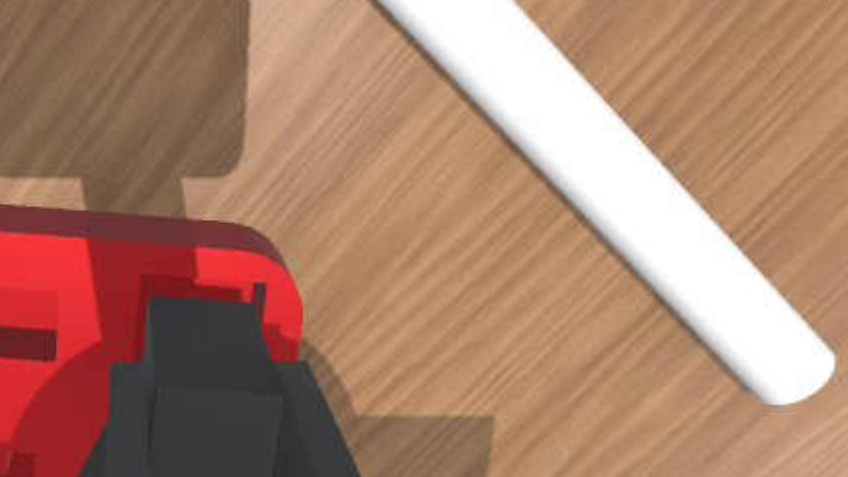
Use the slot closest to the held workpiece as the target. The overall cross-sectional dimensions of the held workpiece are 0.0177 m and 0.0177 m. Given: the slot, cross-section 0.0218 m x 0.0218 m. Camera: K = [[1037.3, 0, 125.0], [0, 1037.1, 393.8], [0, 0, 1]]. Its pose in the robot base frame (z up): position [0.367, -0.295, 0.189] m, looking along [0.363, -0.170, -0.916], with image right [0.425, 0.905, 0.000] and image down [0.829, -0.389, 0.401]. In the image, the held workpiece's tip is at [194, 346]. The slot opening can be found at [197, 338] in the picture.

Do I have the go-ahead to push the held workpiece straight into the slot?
Yes. It's lined up and straight, so push it straight in.
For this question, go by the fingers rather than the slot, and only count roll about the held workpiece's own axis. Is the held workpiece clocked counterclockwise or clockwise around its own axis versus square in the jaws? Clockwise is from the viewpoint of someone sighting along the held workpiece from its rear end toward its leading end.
Clockwise
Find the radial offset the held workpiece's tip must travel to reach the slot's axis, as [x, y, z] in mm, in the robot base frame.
[-1.1, 1.1, 0.0]
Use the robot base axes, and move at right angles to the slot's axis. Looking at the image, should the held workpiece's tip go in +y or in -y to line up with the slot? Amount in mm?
1.1 mm +y
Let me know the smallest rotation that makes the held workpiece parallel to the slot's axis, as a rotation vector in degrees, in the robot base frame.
[0, 0, 0]
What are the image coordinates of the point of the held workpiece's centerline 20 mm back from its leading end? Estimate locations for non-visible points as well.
[202, 391]
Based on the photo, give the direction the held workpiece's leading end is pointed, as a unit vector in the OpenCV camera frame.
[0.00, -0.40, 0.92]
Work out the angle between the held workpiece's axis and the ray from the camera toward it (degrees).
21.3
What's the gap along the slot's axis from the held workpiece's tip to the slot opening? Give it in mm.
0.2 mm
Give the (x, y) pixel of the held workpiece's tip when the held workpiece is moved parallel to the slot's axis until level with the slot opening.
[194, 345]
